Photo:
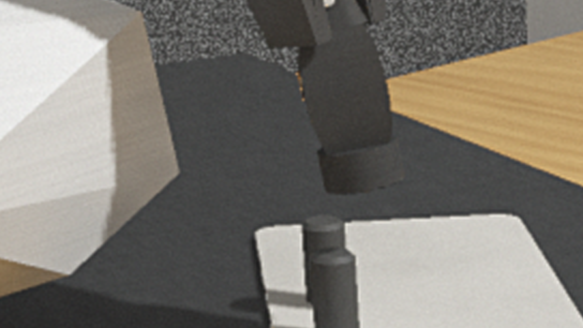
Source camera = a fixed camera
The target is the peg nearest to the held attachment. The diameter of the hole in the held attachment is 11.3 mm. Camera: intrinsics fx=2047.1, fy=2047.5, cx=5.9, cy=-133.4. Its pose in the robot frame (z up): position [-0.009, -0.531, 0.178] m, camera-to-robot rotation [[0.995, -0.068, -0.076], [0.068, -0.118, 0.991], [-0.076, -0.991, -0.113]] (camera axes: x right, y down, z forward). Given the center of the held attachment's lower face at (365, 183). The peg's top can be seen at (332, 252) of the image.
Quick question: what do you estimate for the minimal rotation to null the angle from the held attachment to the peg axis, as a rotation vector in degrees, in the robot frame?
[4, 9, 0]

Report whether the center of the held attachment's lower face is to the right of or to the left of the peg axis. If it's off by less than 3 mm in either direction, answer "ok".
Right

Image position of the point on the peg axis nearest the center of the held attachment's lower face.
(328, 185)

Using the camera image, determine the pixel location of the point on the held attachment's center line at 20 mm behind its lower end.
(347, 102)

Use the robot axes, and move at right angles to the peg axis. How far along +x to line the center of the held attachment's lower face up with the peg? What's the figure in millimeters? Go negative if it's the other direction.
-9

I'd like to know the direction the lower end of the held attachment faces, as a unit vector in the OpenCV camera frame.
[0.22, 0.97, 0.03]

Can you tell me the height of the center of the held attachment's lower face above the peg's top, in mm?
16 mm

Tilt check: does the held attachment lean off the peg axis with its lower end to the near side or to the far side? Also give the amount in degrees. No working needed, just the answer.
Near side, 4°

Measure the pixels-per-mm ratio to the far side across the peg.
1.3

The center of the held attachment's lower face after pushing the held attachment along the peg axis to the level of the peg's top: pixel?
(369, 250)

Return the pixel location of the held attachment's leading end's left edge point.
(325, 191)

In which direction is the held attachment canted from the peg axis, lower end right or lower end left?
Right

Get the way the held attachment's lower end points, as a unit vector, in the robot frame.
[0.15, -0.07, -0.99]

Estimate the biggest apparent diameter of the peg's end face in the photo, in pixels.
36 px

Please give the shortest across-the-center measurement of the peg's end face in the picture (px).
11 px
